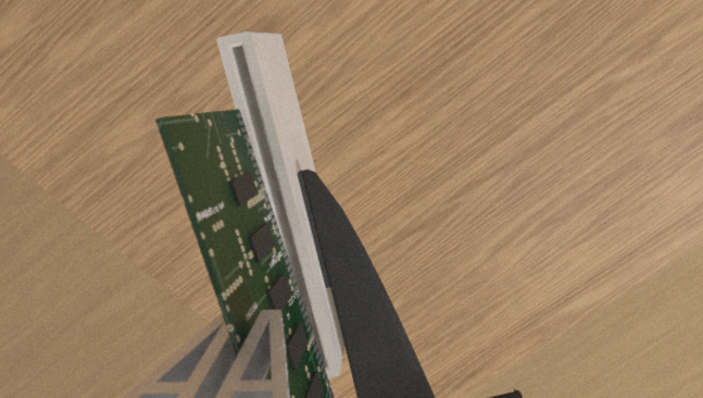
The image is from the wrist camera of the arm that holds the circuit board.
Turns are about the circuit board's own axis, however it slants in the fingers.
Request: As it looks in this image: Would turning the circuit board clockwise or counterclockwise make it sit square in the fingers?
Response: Clockwise
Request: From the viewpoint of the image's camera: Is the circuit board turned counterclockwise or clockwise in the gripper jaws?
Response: Counterclockwise
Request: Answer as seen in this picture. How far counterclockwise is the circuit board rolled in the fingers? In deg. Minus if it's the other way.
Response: 16
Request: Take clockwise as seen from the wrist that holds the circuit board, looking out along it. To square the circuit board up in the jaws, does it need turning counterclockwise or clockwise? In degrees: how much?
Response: 16° clockwise
